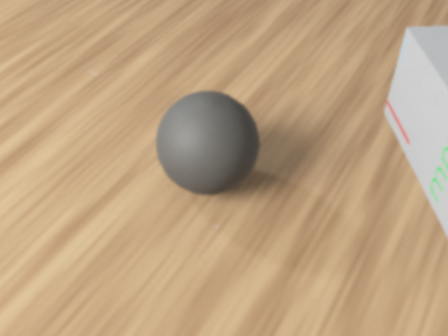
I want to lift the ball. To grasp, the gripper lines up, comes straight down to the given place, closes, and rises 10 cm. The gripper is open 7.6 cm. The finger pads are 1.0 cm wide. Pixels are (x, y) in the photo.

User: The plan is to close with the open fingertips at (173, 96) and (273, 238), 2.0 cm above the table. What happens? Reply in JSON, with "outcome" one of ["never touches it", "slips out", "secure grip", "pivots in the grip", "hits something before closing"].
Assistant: {"outcome": "secure grip"}
